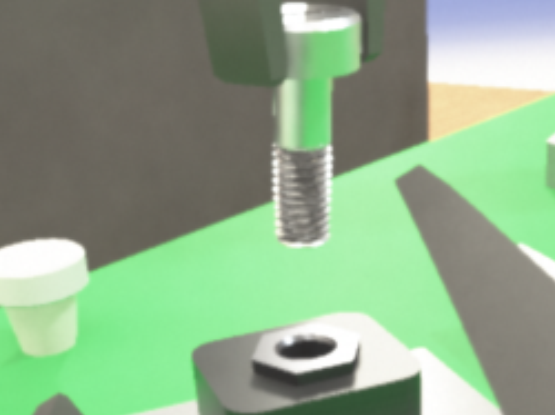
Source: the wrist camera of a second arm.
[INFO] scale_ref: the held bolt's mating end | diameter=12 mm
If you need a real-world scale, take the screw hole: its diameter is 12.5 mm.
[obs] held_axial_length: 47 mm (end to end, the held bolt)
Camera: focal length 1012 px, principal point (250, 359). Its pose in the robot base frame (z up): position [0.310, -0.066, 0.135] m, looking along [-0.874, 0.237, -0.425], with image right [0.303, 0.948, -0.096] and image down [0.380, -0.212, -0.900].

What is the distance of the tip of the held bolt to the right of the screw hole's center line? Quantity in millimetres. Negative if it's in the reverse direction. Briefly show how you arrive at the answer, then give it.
Tip at (302, 239), screw hole at (306, 346)
Gap along the axis ≈ 25.0 mm
Pushed straight in, it lands at (310, 344)
Its miss has a component of 4.7 px to the right
Scale that way ≈ 4.44 px/mm
Offset = 4.7 / 4.44 = 1.1 mm
=> 1.1
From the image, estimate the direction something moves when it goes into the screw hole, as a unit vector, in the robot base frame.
[0.00, 0.00, -1.00]
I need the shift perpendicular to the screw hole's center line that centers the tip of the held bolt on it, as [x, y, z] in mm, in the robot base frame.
[0.7, -1.4, 0.0]
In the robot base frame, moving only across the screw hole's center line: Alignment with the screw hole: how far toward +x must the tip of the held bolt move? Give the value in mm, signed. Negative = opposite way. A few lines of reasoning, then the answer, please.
Move to the right ≈ -1.1 mm, along [0.32, 0.95, 0.00]
Move further from the camera ≈ -1.1 mm, along [-0.95, 0.32, 0.00]
x: -1.1 × 0.32 + -1.1 × -0.95 = 0.7 mm
=> 0.7
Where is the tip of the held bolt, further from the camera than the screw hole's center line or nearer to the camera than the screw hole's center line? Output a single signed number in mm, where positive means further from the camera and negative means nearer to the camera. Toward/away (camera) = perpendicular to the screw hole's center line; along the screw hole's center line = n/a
1.1
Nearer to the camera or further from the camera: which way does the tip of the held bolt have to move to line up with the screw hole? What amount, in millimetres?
1.1 mm nearer
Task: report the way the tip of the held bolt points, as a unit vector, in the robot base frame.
[-0.08, -0.05, -1.00]
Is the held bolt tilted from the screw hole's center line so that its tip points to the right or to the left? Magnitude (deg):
4° left
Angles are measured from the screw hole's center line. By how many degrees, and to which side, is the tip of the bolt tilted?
4° to the left
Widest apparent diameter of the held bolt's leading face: 53 px
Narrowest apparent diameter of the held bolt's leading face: 20 px
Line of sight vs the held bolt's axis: 68°
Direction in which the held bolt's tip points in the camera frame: [0.03, 0.88, 0.48]
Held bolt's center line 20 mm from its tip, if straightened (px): (295, 147)
